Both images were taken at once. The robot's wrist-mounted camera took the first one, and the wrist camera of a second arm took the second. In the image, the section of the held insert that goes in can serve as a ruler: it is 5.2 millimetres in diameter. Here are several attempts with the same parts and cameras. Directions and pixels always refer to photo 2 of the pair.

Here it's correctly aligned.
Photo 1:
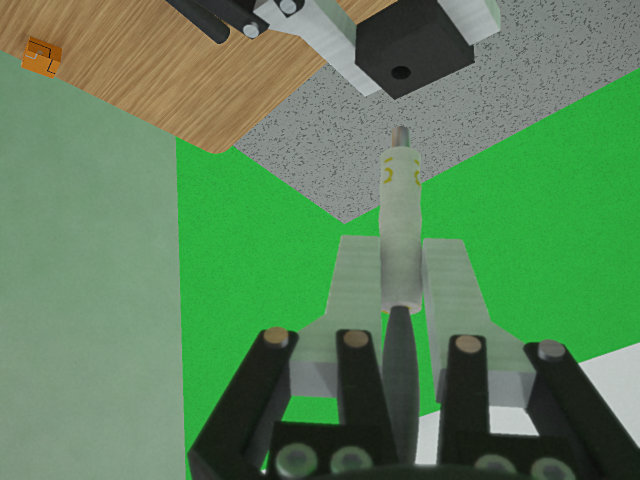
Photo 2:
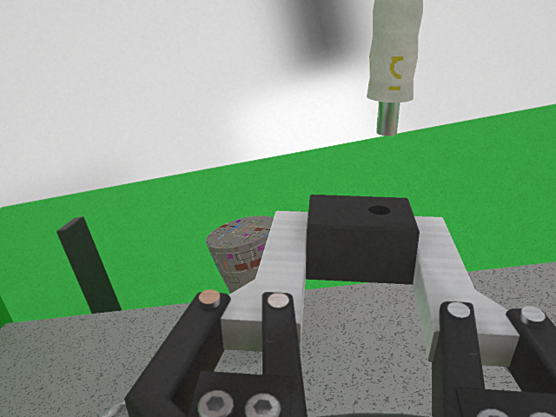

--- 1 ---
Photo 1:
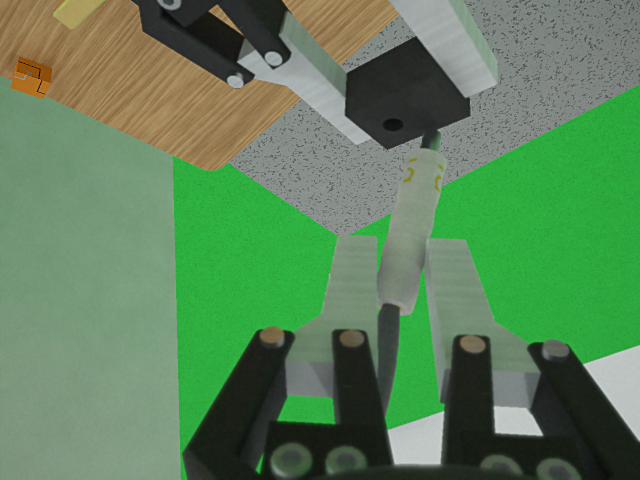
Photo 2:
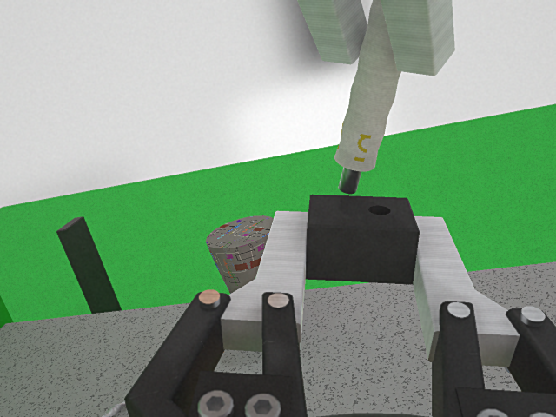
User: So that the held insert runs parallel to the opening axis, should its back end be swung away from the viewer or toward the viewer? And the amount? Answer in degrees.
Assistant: away, 6.7°
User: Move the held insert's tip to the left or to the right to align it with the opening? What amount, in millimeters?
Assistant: right, 9.0 mm
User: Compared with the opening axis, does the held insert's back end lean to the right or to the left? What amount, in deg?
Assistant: right, 10.1°
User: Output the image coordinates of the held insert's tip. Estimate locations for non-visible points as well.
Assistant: (347, 189)
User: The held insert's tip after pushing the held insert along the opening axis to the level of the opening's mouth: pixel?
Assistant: (346, 198)
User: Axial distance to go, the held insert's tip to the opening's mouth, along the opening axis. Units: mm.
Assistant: 2.7 mm
